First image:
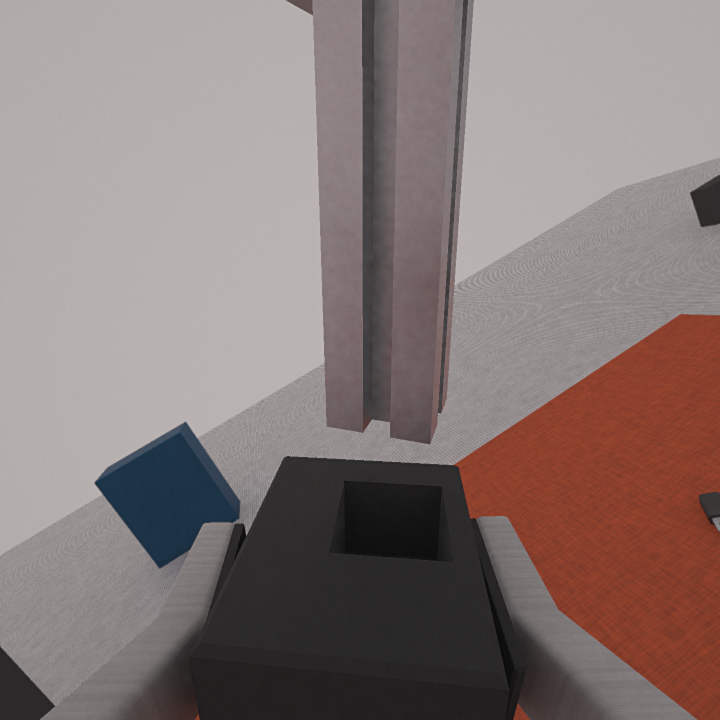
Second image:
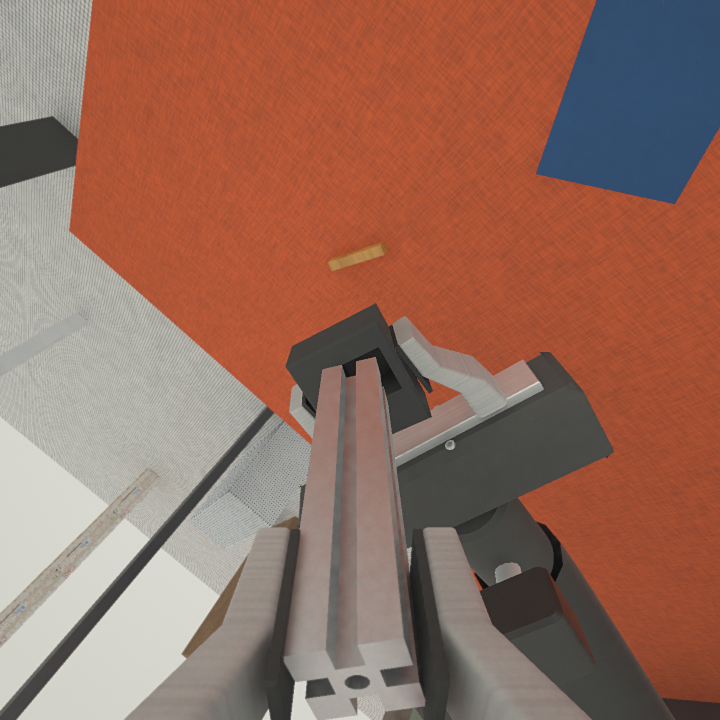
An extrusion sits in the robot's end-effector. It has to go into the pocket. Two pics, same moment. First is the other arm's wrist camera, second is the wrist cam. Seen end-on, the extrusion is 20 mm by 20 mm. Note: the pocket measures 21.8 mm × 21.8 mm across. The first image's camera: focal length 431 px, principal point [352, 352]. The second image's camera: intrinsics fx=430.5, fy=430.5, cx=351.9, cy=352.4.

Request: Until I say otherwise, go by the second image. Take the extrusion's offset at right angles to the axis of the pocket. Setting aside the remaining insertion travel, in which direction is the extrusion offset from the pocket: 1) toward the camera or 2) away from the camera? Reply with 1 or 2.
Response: 1

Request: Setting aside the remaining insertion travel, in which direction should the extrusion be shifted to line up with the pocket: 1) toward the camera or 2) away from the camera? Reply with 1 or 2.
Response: 2

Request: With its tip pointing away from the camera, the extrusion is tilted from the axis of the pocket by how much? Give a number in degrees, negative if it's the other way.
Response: -1

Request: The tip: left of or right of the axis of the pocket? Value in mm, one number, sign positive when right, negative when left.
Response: -5

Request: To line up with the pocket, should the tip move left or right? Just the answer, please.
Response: right

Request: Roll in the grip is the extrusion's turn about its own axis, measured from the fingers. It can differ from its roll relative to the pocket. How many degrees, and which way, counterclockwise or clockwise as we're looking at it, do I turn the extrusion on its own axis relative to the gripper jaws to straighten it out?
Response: 14 degrees clockwise

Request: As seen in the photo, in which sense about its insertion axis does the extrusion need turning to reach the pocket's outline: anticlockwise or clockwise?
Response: anticlockwise

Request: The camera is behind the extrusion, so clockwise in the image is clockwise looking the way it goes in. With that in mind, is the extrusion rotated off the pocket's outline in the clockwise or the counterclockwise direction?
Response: It's rotated off in the clockwise direction.

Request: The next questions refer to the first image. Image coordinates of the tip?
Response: [390, 411]

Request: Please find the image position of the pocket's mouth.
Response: [391, 515]

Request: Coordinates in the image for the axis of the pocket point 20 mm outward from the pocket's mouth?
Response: [394, 426]

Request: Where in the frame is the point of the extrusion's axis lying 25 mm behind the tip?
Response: [393, 291]

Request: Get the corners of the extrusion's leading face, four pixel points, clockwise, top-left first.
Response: [360, 387], [446, 398], [430, 444], [326, 426]

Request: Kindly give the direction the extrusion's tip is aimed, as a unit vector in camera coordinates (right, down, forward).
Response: [0.01, 0.94, 0.33]

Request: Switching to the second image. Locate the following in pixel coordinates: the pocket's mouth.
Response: [367, 379]

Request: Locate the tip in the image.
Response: [355, 386]

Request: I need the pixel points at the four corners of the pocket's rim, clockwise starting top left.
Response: [331, 369], [378, 347], [402, 388], [356, 409]

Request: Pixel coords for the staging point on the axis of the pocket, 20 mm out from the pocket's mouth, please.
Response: [368, 404]

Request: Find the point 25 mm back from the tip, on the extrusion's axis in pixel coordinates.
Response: [355, 425]

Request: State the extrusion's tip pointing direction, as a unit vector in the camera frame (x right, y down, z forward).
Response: [0.00, -0.44, 0.90]

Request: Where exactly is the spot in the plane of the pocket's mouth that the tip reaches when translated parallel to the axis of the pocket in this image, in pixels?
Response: [355, 363]

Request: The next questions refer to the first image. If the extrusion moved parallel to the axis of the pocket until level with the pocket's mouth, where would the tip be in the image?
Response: [388, 489]
